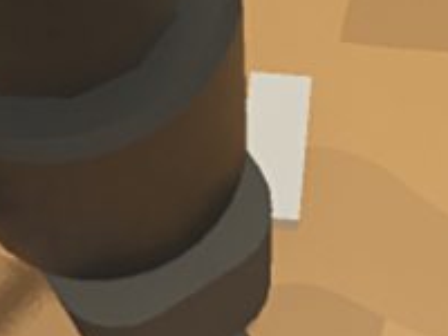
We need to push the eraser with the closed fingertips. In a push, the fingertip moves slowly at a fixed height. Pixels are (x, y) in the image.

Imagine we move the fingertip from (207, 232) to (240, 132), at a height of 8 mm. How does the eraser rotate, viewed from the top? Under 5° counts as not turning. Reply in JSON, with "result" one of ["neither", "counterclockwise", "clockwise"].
{"result": "neither"}
